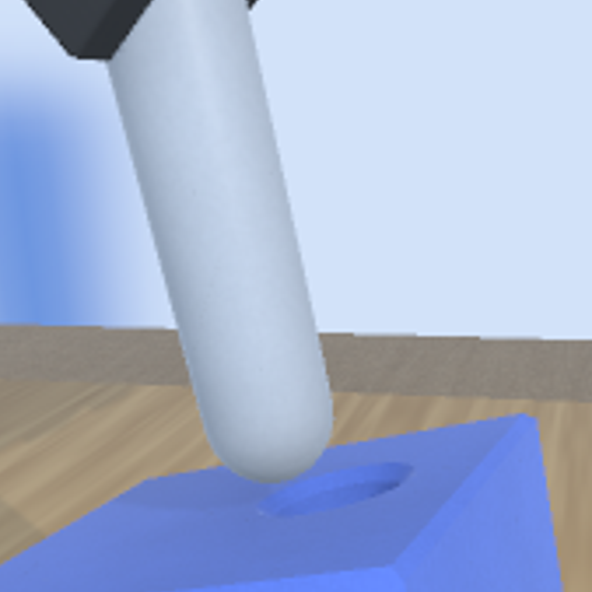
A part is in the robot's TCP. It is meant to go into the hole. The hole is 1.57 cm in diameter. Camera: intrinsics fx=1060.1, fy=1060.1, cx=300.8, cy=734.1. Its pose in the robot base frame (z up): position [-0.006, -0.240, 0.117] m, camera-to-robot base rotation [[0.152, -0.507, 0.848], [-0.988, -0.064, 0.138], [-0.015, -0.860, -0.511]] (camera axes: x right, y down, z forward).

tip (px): [283, 479]
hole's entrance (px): [335, 488]
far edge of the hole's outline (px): [330, 475]
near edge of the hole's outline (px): [340, 503]
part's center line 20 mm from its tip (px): [238, 293]
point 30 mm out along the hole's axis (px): [269, 209]
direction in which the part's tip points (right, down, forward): [0.23, 0.88, 0.42]
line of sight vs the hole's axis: 78°
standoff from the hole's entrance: 3.0 mm
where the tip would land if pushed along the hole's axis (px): [290, 504]
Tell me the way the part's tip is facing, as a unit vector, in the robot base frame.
[-0.05, -0.23, -0.97]
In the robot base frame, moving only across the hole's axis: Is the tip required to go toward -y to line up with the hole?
yes
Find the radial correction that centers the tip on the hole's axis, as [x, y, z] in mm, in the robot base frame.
[3.1, -4.8, 1.0]
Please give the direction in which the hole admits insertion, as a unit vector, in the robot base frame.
[-0.06, -0.24, -0.97]
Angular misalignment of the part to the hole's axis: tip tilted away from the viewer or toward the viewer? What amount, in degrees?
0°
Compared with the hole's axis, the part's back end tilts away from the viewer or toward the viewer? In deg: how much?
0°
